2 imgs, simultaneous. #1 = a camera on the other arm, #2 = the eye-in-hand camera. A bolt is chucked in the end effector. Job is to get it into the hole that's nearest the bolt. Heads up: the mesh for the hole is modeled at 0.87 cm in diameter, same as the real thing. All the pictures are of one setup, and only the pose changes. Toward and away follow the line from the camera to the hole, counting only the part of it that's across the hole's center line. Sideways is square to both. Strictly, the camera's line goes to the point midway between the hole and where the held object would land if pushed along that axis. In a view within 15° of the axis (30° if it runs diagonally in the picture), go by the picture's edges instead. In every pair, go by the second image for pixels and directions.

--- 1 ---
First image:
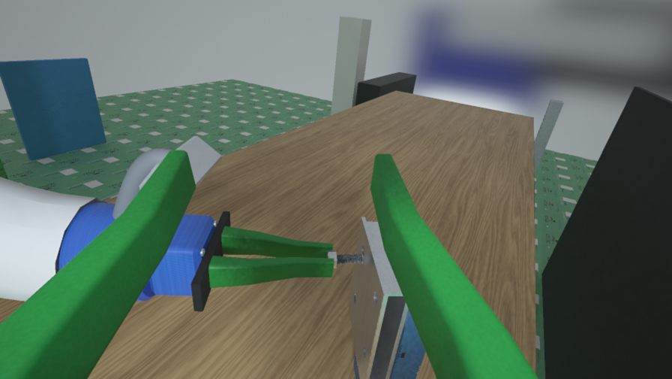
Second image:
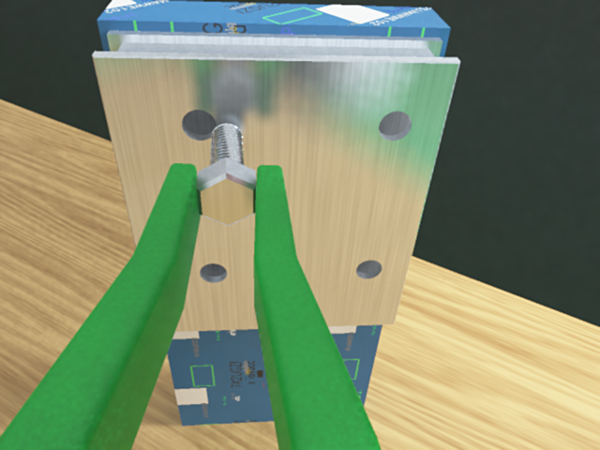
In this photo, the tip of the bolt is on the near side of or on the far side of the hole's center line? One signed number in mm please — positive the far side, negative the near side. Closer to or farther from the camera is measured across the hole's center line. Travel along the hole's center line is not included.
1.0
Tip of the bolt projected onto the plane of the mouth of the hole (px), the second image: [227, 133]

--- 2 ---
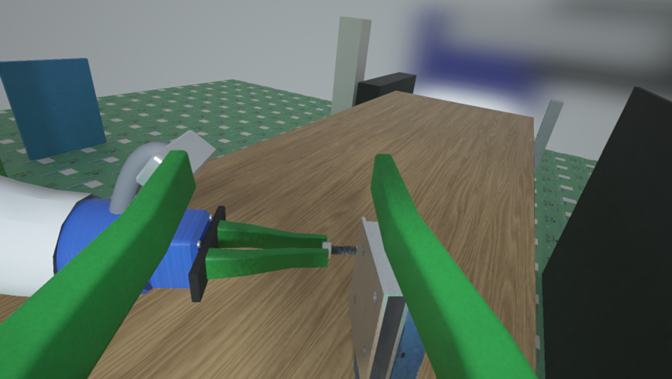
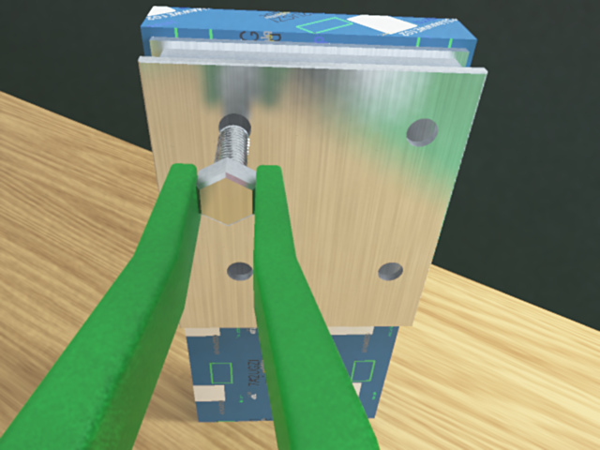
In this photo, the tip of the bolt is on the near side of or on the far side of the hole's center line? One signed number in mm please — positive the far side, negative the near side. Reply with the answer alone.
0.0
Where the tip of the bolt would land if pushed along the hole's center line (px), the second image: [234, 128]

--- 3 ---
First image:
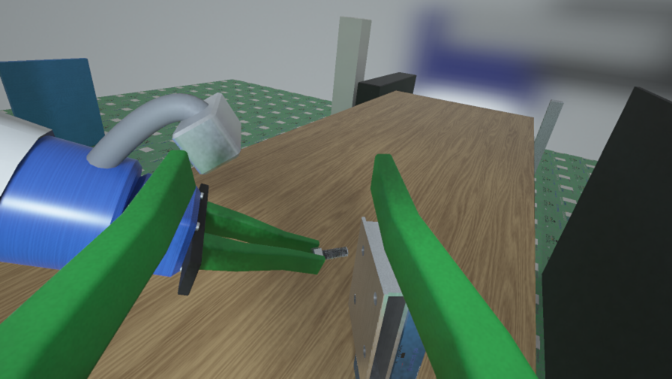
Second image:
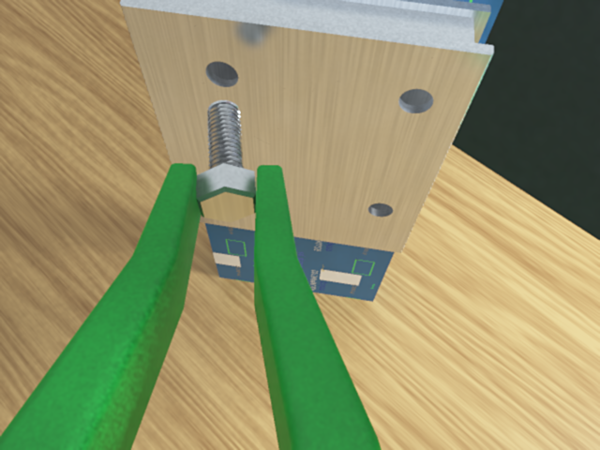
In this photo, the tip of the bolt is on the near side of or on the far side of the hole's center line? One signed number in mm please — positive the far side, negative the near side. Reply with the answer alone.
-3.3
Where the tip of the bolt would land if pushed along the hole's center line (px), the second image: [236, 70]

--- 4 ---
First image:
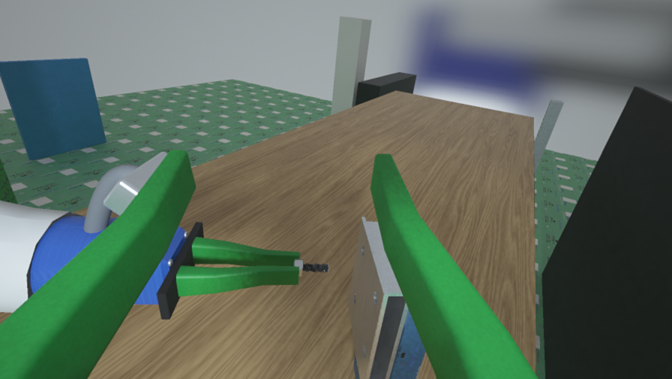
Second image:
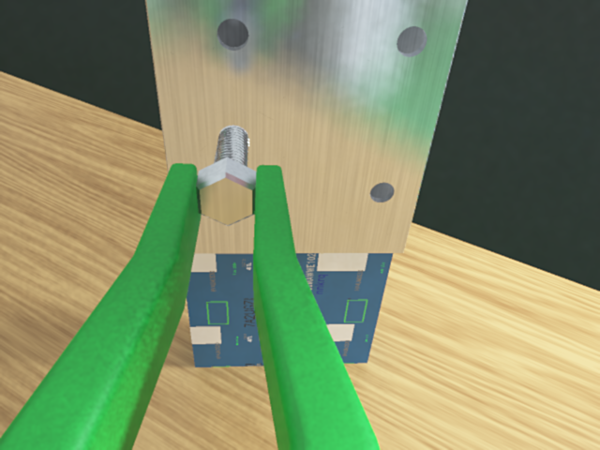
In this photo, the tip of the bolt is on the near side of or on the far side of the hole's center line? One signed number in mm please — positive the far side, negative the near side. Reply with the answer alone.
17.6
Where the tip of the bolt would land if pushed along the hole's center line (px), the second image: [237, 95]
